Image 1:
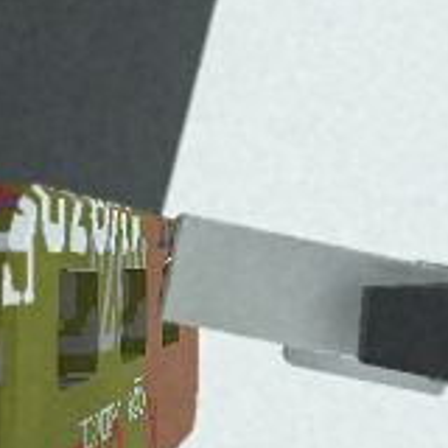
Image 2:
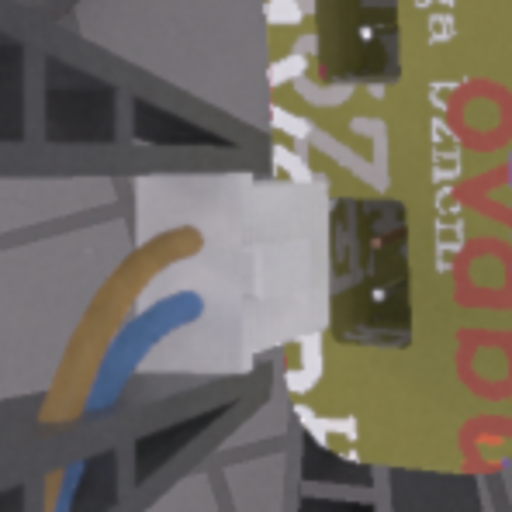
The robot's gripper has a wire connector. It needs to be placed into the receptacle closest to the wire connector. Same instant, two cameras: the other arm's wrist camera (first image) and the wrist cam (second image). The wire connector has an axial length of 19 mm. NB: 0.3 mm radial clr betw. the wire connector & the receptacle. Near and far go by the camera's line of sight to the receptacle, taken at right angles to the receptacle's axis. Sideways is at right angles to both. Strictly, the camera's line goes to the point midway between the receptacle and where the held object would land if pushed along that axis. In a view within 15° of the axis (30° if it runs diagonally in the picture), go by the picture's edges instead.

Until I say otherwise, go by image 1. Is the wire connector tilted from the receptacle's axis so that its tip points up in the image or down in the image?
up
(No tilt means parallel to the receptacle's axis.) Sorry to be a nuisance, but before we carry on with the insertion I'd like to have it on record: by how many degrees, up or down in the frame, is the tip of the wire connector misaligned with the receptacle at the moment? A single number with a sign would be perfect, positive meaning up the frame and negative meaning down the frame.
+11°
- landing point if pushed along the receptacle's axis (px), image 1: (87, 262)
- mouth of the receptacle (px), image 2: (368, 272)
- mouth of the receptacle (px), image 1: (79, 326)
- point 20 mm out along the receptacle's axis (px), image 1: (396, 328)
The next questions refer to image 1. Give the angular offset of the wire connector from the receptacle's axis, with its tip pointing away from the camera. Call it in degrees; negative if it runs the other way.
-9
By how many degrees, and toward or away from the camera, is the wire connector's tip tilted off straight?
9 degrees, toward the camera.
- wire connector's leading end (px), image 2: (287, 255)
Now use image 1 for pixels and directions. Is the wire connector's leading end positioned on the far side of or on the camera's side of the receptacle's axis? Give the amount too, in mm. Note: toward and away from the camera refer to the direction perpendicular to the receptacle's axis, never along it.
far side, 2.2 mm
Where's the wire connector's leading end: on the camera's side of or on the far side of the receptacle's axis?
far side
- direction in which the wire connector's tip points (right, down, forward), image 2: [0.16, 0.02, 0.99]
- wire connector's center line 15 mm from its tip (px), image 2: (213, 268)
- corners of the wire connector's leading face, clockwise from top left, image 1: (176, 212), (179, 211), (156, 319), (156, 307)
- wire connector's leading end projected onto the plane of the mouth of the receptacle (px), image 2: (321, 242)
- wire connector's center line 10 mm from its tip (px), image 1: (317, 293)
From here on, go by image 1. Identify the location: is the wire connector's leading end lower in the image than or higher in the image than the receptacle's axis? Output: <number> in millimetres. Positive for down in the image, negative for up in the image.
-4.1
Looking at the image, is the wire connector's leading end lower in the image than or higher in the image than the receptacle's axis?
higher
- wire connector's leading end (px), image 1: (167, 262)
